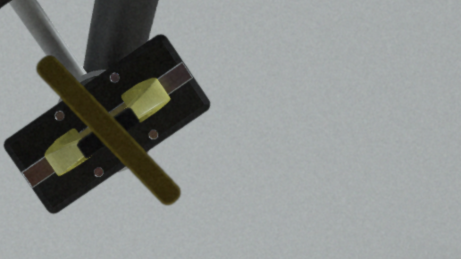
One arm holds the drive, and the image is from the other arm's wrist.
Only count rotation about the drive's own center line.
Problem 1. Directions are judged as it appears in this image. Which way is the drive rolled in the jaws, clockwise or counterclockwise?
Counterclockwise
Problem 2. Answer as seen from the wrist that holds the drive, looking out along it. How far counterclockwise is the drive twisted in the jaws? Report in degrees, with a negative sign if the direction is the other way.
-9
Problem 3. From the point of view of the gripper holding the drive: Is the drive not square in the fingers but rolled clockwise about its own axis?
Yes
